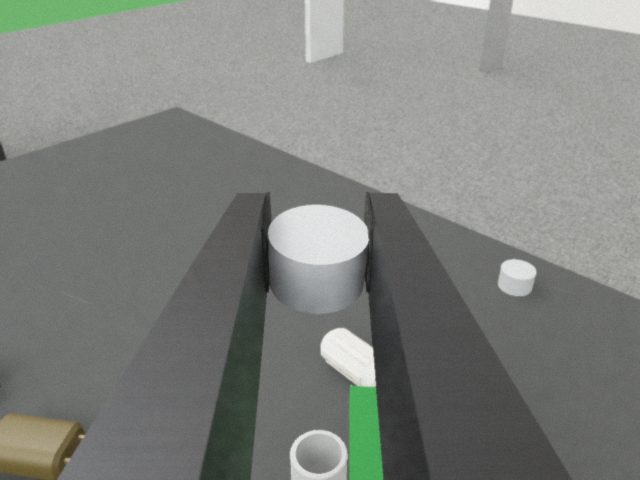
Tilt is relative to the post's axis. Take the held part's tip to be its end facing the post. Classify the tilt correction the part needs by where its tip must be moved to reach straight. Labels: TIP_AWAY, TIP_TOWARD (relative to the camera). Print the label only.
TIP_TOWARD

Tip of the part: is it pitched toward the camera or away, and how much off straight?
Away, 3°

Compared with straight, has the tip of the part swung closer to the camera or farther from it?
farther

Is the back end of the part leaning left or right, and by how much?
Right, 2°
